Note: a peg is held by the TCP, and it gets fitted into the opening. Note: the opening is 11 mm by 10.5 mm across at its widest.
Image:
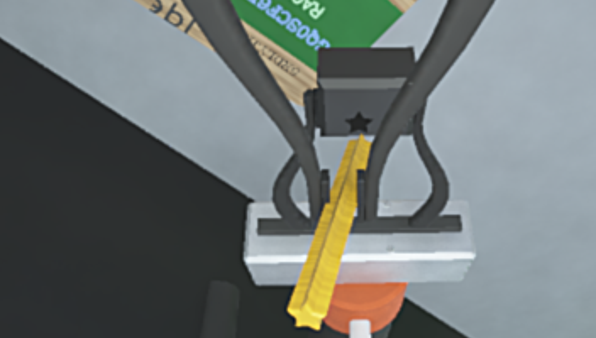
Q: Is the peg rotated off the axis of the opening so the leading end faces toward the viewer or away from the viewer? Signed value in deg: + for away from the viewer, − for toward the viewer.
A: 13.7
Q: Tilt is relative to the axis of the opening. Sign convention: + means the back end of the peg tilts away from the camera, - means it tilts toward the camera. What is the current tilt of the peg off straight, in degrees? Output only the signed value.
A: -13.7
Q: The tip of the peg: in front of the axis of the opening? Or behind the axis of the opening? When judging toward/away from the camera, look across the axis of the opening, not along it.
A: In front
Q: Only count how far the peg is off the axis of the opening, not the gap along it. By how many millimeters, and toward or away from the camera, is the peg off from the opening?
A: 5.0 mm toward the camera.
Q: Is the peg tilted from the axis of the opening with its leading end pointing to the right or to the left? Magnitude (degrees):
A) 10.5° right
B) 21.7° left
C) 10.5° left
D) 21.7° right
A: A
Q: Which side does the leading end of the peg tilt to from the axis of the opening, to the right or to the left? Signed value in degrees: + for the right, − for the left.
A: 10.5
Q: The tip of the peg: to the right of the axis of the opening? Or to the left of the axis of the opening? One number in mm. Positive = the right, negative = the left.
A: 0.6
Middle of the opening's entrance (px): (358, 123)
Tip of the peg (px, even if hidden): (361, 144)
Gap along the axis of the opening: 16.7 mm
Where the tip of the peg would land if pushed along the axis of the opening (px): (359, 112)
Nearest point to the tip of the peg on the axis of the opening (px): (360, 154)
